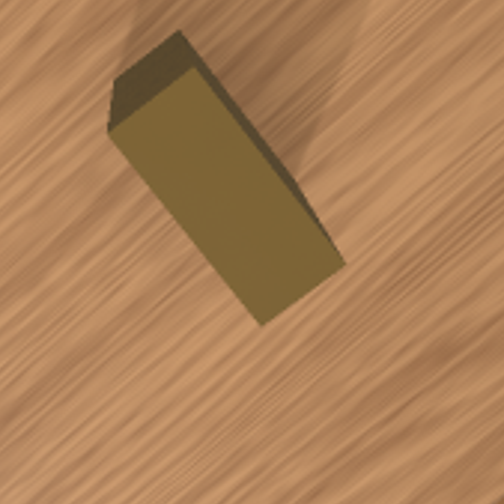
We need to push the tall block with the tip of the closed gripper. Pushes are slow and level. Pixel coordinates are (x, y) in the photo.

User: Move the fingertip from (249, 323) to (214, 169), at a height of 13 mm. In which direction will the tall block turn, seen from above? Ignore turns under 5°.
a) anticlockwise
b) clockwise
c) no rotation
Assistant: c
